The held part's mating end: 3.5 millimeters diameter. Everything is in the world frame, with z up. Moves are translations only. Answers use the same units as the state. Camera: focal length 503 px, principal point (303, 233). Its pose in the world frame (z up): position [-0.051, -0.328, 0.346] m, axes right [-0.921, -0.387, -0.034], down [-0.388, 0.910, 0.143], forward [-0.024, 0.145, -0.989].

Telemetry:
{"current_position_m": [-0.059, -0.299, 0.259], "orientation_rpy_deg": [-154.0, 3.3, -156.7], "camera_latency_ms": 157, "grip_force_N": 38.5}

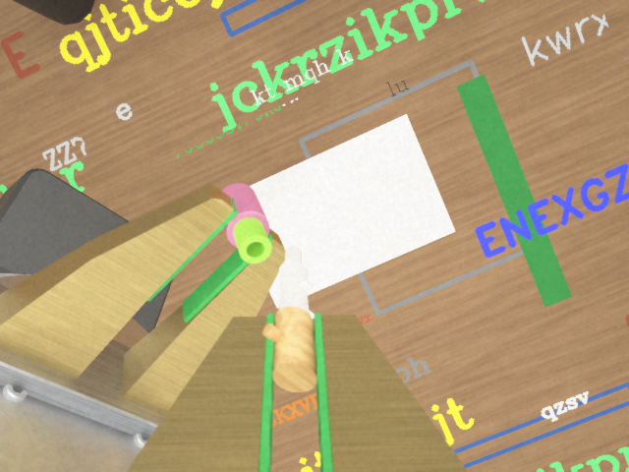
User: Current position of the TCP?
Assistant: [-0.059, -0.299, 0.259]

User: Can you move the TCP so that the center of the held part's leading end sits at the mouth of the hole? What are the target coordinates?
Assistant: [-0.051, -0.296, 0.259]
